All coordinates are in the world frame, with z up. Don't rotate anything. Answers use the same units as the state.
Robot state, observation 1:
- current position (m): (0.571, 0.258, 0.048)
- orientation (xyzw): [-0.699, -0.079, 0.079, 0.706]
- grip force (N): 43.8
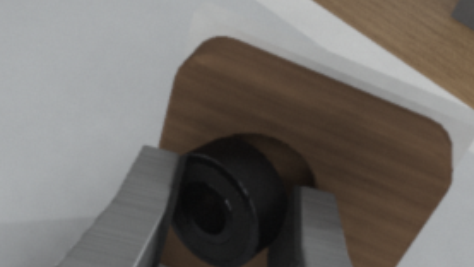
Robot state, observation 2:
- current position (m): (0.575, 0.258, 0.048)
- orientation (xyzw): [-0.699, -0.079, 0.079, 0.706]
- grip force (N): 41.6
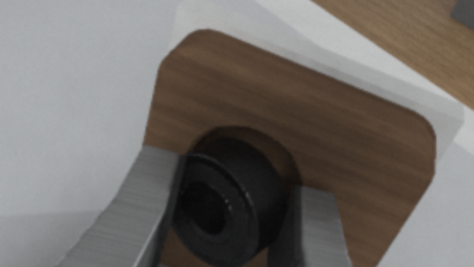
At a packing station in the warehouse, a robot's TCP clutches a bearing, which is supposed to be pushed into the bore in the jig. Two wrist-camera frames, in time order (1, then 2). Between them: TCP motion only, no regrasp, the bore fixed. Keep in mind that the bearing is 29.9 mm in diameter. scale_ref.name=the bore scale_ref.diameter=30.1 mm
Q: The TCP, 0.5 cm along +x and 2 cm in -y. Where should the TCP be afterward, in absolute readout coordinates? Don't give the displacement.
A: (0.580, 0.238, 0.048)
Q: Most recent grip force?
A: 41.6 N
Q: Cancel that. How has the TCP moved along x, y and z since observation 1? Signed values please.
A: (0.004, 0.000, 0.000)
